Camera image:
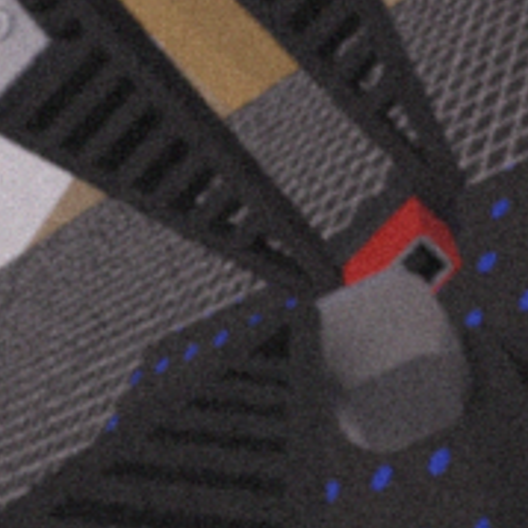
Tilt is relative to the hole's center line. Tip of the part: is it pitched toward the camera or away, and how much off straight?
Away, 4°

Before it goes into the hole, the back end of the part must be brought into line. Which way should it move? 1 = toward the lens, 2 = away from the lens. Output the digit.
2

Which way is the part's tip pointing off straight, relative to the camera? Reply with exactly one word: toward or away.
away

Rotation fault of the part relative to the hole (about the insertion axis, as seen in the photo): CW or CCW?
CW

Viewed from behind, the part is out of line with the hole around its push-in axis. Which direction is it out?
Clockwise

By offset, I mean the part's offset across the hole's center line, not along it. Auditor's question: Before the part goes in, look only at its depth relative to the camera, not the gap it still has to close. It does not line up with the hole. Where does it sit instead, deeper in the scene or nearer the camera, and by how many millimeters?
Nearer the camera, 3.4 mm

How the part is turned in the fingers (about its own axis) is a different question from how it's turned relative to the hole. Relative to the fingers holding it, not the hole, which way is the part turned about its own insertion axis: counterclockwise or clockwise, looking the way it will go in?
Counterclockwise

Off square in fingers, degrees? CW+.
-29°

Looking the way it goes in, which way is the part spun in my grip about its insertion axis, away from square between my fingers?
Counterclockwise

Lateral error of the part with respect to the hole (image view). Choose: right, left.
Left

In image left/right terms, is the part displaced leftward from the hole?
Yes

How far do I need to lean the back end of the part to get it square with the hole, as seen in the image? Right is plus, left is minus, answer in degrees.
-5°
